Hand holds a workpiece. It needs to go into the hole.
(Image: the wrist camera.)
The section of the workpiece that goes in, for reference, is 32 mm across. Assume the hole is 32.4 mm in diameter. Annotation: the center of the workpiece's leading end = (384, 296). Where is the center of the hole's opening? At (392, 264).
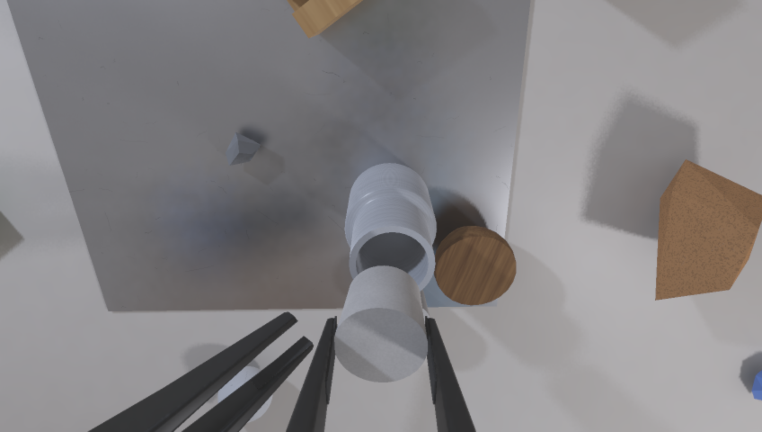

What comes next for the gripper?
Tilt the workpiece's tail end 3 deg right, pivoting on its leading end. Shift the workpiece 4 mm right and 6 mm to the near side. Then push it straight in.
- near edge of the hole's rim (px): (391, 232)
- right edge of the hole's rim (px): (428, 263)
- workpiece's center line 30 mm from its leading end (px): (380, 345)
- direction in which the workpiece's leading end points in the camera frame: [0.05, -0.42, 0.91]
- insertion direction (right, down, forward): [0.00, -0.42, 0.91]
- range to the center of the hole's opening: 20.2 cm
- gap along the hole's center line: 15 mm
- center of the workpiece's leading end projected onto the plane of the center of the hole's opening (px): (384, 277)
